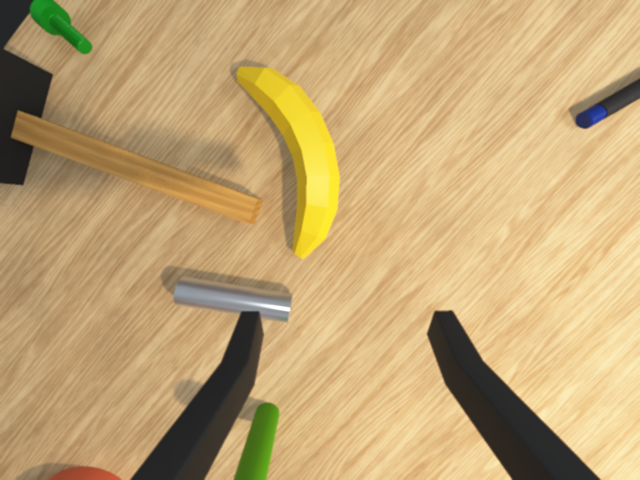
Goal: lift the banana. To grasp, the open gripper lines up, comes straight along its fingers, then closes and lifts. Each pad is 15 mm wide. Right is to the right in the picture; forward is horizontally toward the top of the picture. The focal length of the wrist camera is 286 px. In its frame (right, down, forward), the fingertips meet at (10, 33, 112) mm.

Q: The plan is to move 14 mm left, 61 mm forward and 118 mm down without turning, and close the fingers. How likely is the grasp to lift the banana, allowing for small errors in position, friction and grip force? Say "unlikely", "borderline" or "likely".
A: borderline
